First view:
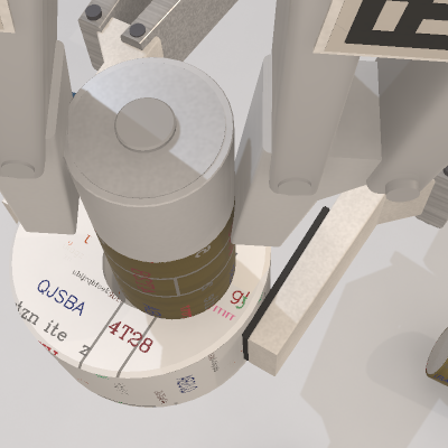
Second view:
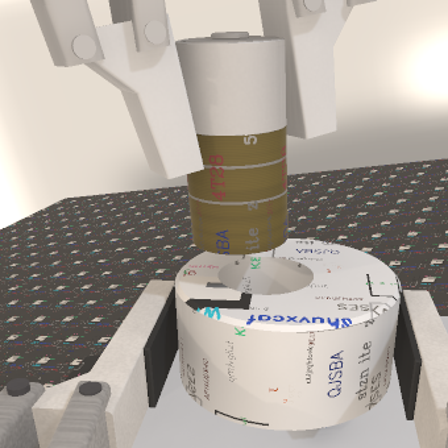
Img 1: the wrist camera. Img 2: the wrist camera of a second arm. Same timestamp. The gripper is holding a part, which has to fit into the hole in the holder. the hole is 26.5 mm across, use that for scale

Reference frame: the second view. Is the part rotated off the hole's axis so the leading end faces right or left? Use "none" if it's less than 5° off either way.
none
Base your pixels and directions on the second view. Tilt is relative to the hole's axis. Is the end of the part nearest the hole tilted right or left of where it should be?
right
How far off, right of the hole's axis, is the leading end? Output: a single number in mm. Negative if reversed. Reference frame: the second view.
-7.0
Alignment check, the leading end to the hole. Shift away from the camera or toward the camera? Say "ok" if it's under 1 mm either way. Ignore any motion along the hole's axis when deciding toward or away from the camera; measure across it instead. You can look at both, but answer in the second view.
toward
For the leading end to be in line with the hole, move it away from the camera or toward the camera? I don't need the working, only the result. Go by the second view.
toward
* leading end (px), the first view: (174, 262)
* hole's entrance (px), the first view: (158, 258)
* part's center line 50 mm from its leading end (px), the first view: (145, 127)
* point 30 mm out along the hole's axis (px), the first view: (136, 191)
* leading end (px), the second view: (240, 238)
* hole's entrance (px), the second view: (265, 274)
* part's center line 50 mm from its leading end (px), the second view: (230, 38)
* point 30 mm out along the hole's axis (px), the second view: (267, 166)
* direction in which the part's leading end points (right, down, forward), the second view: [0.02, 0.89, 0.45]
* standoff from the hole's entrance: 9.5 mm
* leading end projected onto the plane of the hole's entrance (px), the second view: (240, 270)
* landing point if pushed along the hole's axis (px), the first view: (179, 279)
